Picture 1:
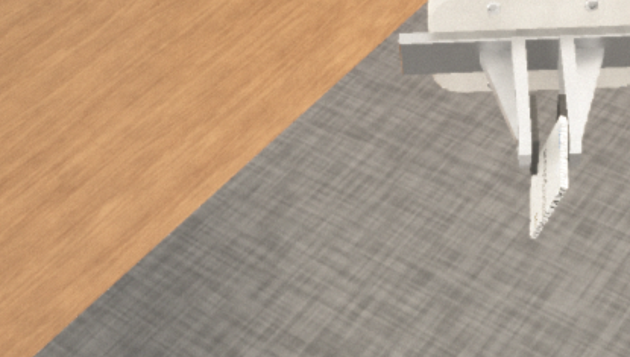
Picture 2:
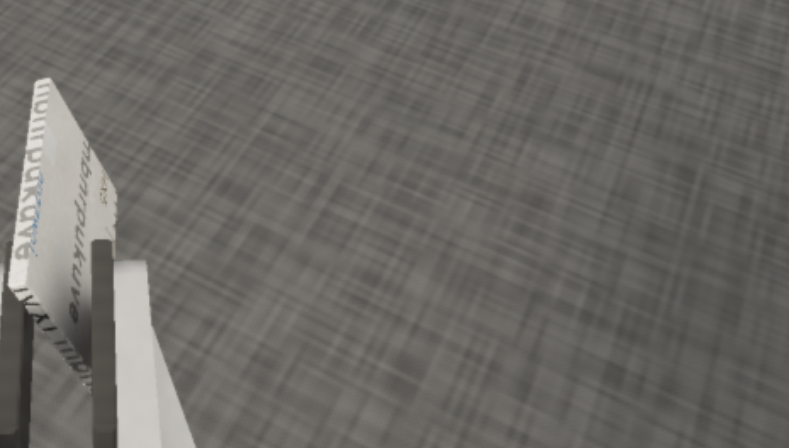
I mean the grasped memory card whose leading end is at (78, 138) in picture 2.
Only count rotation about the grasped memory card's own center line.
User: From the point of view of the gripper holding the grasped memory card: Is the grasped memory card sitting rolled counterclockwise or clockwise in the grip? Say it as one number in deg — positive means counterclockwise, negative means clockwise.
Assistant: 21
